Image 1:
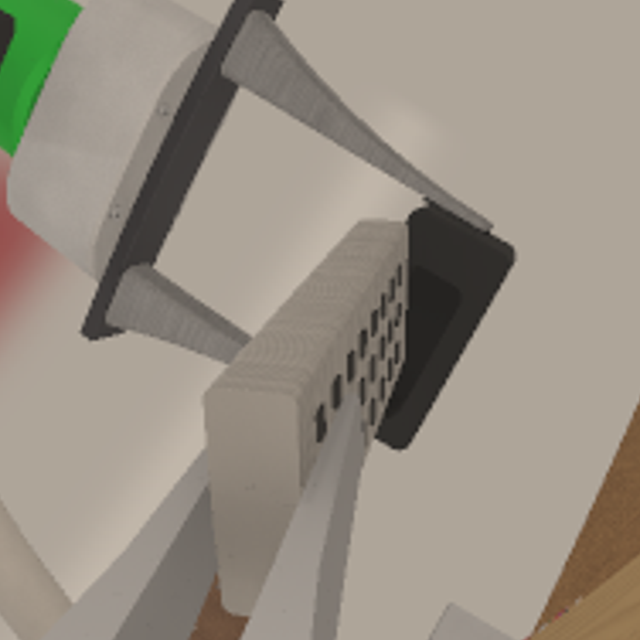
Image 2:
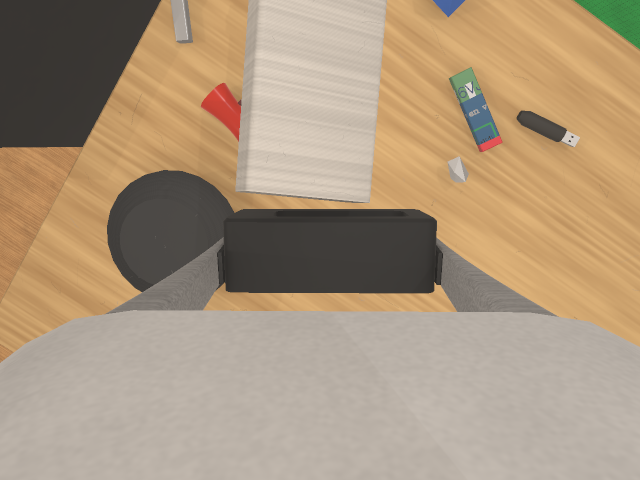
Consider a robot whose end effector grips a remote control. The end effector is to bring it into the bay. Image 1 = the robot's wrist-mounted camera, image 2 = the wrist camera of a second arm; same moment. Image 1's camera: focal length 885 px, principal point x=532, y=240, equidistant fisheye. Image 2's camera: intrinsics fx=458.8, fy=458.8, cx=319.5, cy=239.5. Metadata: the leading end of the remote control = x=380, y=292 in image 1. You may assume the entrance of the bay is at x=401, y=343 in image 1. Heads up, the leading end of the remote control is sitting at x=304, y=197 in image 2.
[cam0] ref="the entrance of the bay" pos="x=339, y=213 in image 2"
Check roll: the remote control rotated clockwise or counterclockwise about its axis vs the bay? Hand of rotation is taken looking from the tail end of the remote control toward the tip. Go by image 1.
counterclockwise
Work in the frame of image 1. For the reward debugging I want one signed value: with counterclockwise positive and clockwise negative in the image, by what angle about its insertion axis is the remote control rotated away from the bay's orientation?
25°
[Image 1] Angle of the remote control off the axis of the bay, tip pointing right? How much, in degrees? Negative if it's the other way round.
-4
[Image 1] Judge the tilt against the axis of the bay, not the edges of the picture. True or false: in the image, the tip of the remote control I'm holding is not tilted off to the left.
False
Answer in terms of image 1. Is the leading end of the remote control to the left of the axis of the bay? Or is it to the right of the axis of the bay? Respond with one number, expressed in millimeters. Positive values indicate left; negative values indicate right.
4.0
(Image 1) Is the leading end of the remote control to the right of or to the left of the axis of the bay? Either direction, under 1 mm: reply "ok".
left
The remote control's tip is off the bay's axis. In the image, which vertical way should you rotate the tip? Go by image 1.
Down
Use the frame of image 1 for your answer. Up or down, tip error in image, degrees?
Up 7°
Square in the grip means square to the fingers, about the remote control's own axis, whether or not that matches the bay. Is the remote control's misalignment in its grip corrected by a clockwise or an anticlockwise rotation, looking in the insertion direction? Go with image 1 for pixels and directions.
Anticlockwise
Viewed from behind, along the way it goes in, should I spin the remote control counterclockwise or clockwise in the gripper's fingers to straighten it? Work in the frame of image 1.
counterclockwise
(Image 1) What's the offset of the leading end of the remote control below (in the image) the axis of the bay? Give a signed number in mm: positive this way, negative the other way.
-14.9
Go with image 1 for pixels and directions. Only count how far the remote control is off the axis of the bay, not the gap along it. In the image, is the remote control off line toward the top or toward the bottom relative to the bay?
Toward the top
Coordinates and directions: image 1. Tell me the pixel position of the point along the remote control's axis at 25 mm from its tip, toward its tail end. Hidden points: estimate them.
x=363, y=322
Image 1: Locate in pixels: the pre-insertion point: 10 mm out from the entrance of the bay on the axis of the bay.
x=393, y=351
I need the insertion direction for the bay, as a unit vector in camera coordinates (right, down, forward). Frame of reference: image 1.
[0.06, -0.10, 0.99]
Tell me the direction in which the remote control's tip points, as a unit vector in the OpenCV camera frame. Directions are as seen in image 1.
[0.00, -0.23, 0.97]
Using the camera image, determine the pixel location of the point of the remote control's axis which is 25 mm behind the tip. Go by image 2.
x=310, y=112
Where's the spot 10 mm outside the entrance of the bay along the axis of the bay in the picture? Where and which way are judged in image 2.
x=340, y=182
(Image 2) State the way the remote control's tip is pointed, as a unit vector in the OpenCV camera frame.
[-0.08, 1.00, 0.05]
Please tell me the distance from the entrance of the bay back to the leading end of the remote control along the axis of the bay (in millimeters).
5.9
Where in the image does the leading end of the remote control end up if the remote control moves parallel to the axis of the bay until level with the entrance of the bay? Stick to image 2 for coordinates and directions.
x=304, y=217
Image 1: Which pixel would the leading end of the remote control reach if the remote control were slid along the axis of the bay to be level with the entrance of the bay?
x=385, y=289
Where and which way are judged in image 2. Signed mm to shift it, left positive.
-11.1 mm
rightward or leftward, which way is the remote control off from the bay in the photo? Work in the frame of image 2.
leftward
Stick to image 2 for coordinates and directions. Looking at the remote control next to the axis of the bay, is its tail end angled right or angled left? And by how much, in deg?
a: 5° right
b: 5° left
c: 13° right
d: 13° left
a
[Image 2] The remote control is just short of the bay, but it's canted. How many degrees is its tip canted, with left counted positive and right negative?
+5°
